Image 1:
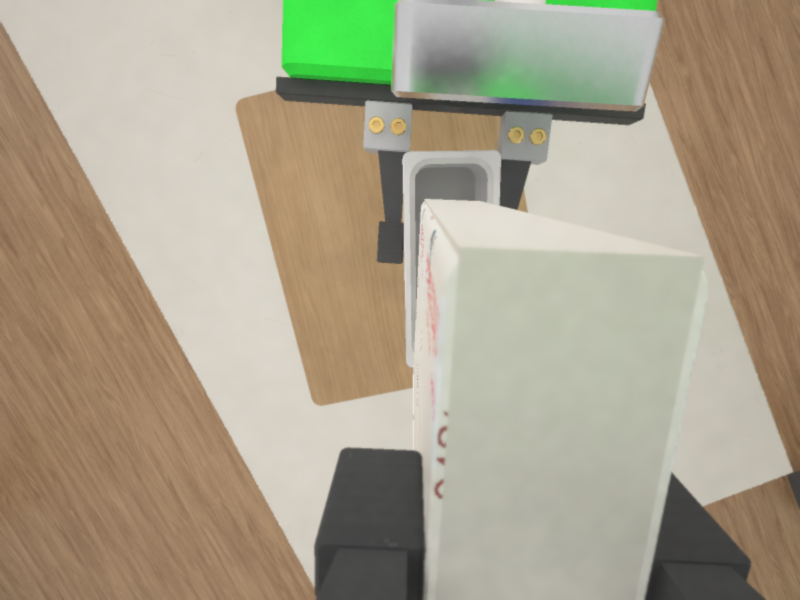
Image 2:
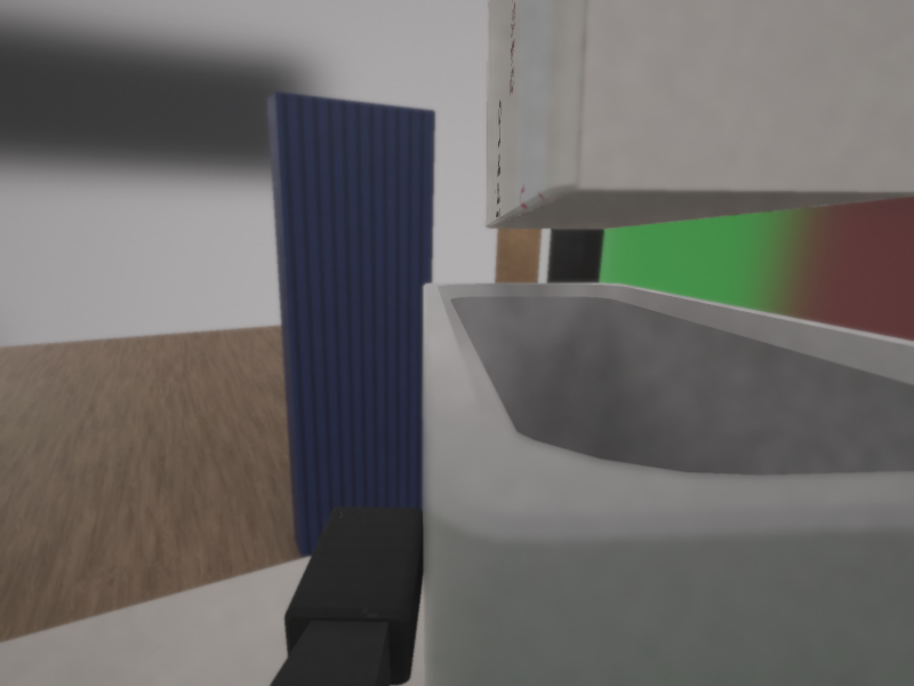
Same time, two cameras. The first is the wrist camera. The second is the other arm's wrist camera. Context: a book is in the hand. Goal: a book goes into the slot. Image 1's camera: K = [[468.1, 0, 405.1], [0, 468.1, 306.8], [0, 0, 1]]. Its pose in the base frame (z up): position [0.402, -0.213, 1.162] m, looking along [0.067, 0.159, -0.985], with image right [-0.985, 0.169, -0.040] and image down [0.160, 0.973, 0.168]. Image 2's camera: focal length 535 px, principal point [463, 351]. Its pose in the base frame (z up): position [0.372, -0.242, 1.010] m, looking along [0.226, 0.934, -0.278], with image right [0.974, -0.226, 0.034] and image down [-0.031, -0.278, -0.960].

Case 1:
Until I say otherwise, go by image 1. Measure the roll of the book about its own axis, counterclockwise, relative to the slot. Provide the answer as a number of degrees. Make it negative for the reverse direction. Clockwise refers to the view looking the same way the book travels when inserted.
-3
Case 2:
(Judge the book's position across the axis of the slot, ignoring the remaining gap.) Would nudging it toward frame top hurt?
No
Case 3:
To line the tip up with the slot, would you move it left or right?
right
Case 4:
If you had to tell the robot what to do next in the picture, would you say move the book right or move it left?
I'd say move it right.
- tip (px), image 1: [446, 297]
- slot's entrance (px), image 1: [450, 265]
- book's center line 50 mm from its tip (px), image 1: [461, 348]
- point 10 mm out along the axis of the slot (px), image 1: [453, 270]
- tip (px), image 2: [593, 220]
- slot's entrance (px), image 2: [597, 311]
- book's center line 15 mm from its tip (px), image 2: [601, 66]
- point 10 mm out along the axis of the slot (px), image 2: [603, 198]
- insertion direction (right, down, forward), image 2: [-0.01, 0.98, 0.19]
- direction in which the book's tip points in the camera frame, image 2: [-0.01, 0.98, 0.19]
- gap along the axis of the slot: 8.6 mm
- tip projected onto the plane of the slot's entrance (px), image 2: [589, 301]
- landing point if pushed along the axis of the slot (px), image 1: [444, 291]
